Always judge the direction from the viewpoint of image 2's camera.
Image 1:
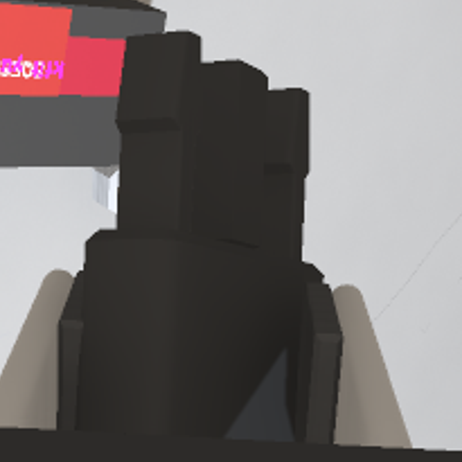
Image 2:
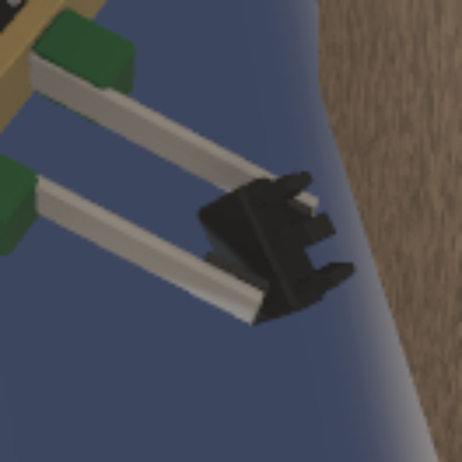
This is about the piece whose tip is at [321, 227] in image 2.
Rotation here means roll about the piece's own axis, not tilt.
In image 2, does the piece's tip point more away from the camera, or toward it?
toward
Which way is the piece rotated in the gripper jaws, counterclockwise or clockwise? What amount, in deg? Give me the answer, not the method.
30° clockwise
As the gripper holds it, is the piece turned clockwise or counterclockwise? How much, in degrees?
30° clockwise
